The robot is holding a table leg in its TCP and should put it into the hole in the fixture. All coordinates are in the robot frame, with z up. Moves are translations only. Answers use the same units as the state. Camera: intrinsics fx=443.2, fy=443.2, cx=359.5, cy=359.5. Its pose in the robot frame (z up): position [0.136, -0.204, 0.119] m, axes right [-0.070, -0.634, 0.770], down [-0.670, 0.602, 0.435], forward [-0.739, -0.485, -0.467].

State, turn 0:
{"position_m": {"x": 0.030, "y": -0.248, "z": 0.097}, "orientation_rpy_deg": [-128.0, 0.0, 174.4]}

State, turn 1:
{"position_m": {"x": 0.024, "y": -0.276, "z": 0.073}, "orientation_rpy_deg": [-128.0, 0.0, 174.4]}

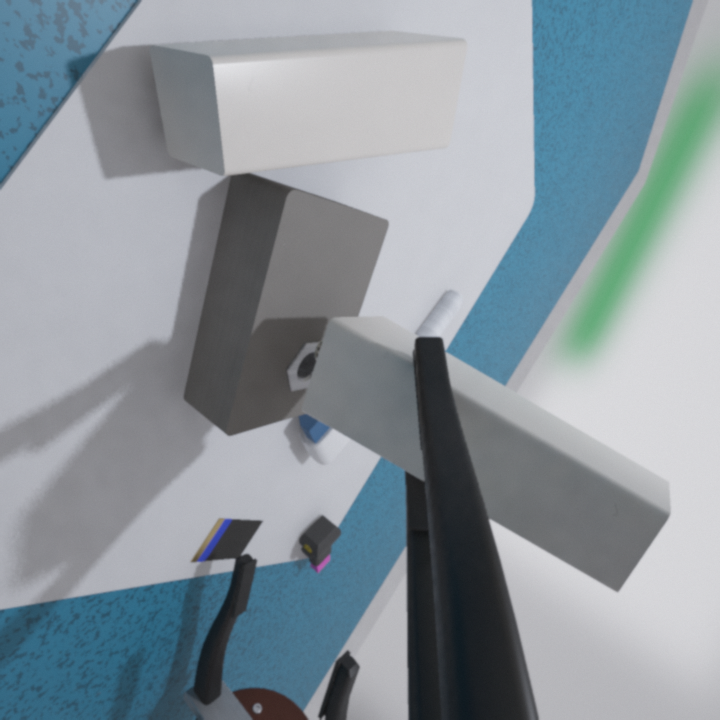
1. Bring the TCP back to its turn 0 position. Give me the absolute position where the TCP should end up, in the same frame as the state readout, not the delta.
{"x": 0.030, "y": -0.248, "z": 0.097}

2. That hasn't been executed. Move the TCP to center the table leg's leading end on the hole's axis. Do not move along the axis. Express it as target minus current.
{"x": -0.013, "y": 0.002, "z": 0.000}

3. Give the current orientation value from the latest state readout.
[-128.0, 0.0, 174.4]
